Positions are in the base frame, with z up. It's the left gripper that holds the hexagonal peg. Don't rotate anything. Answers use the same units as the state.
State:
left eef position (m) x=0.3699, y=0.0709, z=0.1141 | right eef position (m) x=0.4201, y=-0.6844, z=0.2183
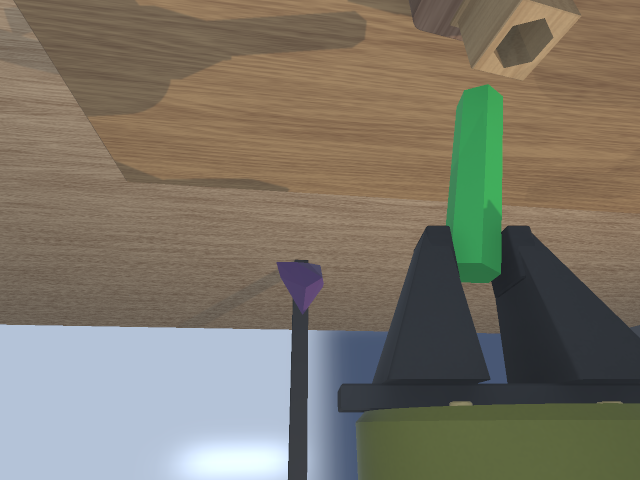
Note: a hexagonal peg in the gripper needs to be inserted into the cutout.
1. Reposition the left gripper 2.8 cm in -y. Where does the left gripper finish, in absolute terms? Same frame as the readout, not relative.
x=0.3699, y=0.0429, z=0.1141
